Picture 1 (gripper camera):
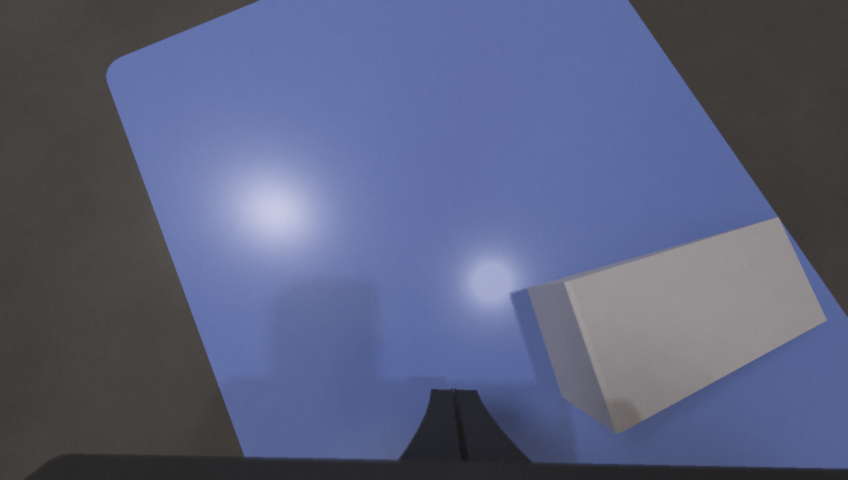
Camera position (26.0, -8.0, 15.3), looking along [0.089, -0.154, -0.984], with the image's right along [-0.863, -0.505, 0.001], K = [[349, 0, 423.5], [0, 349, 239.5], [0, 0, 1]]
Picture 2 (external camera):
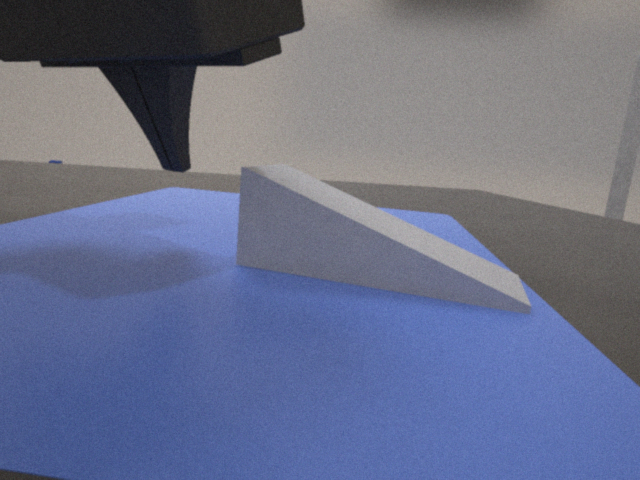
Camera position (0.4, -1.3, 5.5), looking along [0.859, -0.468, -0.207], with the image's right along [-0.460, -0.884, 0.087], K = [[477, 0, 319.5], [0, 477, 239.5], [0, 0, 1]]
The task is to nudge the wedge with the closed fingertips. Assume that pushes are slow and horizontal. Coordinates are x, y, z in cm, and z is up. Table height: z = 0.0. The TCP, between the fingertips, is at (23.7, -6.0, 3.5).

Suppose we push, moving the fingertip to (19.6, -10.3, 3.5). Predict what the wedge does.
It slides along with almost no turn.

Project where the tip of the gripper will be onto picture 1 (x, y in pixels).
(627, 340)

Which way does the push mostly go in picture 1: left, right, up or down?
right

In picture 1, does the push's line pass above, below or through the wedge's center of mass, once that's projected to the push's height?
Through it
